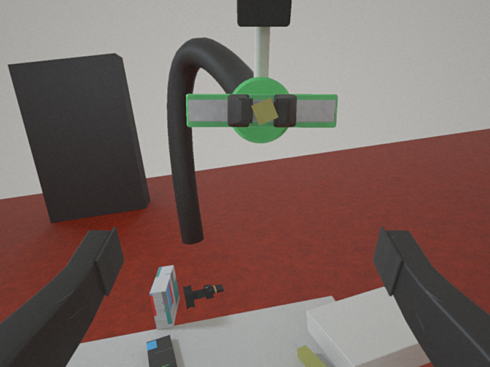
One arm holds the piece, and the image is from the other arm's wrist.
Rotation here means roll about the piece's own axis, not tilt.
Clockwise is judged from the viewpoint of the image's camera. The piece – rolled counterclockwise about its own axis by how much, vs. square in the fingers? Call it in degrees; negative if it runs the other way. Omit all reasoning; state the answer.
23
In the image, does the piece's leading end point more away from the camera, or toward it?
Toward
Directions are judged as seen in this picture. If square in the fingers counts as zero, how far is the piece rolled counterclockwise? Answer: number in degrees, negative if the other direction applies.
23
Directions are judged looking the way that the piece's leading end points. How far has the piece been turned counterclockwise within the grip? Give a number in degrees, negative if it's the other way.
-23
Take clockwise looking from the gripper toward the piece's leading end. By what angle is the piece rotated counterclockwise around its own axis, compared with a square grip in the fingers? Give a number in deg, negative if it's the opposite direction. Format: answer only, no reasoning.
-23
